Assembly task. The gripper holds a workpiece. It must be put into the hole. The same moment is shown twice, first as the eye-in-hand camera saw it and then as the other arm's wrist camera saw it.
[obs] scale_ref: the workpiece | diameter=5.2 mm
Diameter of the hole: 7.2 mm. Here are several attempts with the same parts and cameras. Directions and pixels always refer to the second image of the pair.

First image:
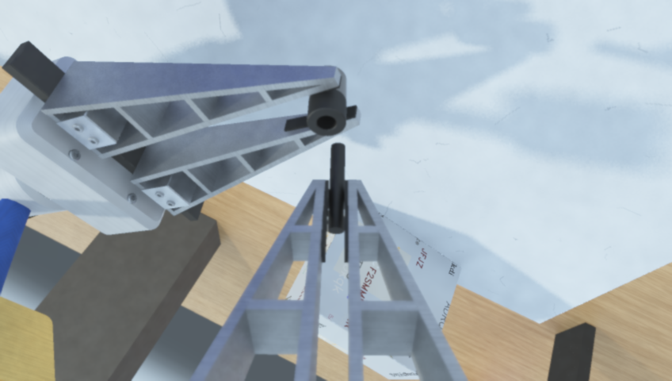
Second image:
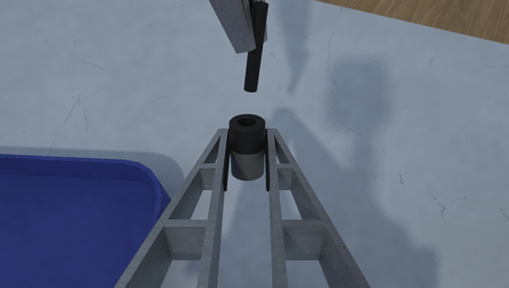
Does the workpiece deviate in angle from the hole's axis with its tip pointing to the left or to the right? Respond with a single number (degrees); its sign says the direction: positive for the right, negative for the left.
-7
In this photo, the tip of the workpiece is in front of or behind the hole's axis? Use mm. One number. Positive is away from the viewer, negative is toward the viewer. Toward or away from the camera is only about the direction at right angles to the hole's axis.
4.2
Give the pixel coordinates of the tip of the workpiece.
[250, 89]
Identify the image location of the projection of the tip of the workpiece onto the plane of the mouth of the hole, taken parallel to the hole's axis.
[250, 116]
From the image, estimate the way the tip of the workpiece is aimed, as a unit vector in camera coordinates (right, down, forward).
[-0.12, 0.82, 0.56]

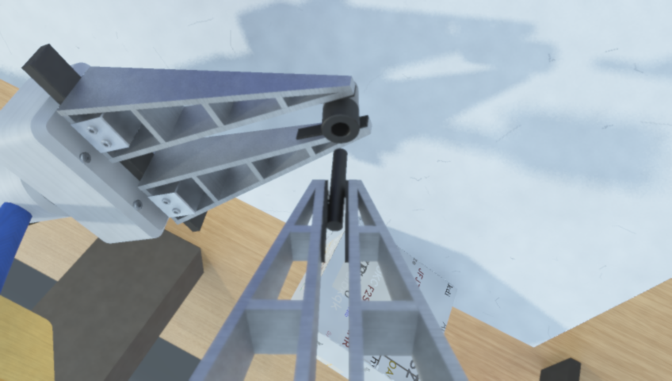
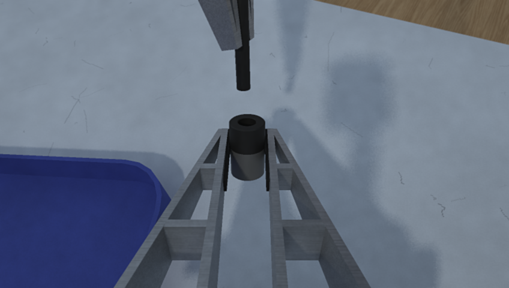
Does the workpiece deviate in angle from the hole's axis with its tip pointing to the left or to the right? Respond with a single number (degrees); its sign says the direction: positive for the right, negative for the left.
1
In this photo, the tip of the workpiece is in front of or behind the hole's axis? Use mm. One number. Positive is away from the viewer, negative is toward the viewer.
0.6
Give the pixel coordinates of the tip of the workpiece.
[243, 88]
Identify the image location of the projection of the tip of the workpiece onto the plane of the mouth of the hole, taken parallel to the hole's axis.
[244, 120]
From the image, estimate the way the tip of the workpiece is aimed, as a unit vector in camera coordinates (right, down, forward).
[0.02, 0.83, 0.55]

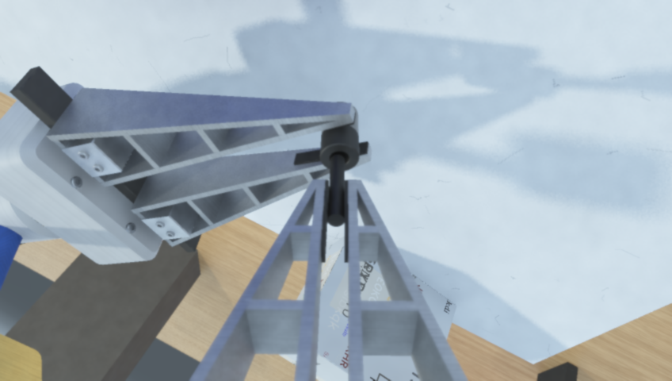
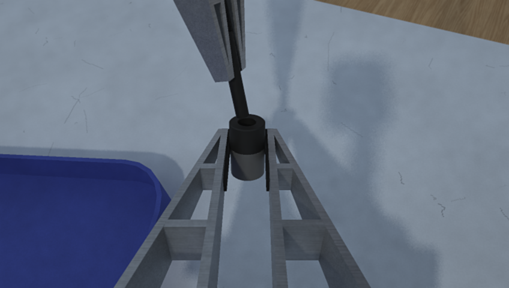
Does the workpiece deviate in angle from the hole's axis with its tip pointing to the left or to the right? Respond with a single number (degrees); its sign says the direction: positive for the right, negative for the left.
10
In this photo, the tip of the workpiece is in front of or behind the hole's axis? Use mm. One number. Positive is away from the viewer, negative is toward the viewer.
-0.1
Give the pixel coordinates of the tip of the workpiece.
[242, 115]
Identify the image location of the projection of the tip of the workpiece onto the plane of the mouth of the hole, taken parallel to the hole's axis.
[242, 121]
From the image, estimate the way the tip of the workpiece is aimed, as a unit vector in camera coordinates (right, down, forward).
[0.18, 0.87, 0.45]

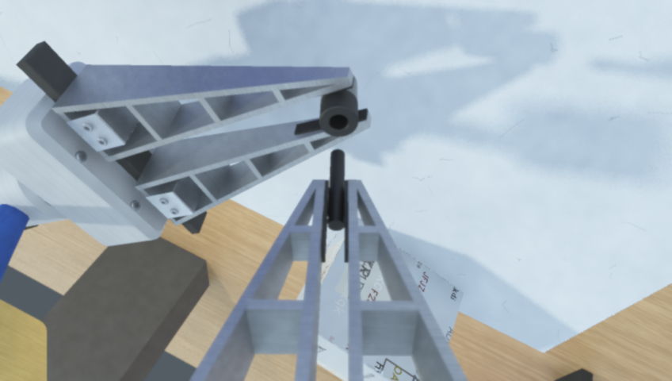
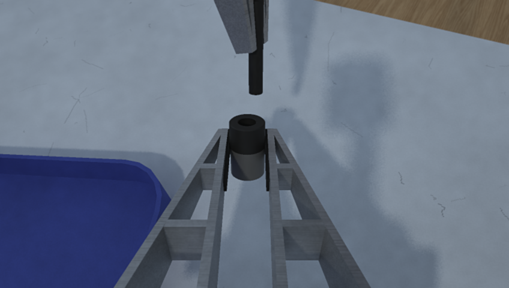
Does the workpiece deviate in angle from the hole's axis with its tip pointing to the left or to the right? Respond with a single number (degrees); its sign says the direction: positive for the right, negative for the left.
0
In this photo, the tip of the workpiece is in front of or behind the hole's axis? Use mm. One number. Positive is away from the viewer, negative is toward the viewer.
-1.6
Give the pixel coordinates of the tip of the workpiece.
[255, 92]
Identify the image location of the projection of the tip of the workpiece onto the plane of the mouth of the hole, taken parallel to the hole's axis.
[255, 123]
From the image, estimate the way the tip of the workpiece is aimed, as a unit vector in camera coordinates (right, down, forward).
[0.00, 0.85, 0.52]
